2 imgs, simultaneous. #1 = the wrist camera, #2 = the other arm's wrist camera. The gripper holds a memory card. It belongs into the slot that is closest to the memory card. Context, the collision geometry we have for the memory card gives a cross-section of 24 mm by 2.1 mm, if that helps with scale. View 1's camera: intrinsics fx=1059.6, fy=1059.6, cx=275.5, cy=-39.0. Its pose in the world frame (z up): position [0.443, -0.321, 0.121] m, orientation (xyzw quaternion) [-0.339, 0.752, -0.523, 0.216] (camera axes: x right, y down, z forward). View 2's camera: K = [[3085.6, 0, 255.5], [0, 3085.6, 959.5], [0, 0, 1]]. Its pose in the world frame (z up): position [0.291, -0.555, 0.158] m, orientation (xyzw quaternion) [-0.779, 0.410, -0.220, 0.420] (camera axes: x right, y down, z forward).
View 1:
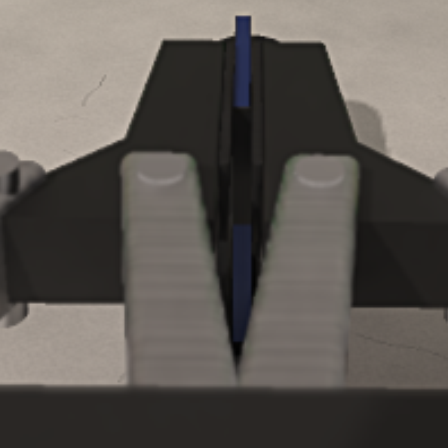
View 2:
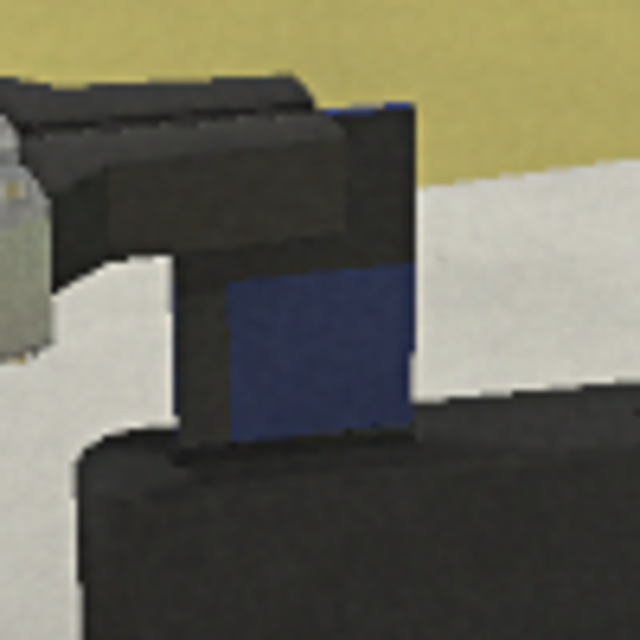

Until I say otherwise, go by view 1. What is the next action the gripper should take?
It's lined up and straight, so push it straight in.
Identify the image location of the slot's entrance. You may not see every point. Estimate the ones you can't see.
(243, 286)
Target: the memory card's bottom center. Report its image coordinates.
(243, 277)
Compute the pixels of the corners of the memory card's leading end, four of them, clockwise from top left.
(236, 222), (251, 222), (251, 342), (233, 342)
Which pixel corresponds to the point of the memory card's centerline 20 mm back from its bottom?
(242, 144)
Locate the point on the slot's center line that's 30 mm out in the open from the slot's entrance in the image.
(248, 81)
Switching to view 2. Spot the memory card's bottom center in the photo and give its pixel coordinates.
(294, 433)
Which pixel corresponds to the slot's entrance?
(295, 446)
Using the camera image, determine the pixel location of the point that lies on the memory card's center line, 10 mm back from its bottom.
(294, 337)
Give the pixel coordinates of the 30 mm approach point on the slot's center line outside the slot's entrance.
(297, 152)
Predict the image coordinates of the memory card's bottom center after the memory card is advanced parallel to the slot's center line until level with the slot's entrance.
(294, 446)
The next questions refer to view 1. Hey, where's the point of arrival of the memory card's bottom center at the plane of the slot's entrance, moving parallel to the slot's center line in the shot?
(243, 286)
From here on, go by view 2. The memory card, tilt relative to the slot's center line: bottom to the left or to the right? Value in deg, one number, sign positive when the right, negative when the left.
1
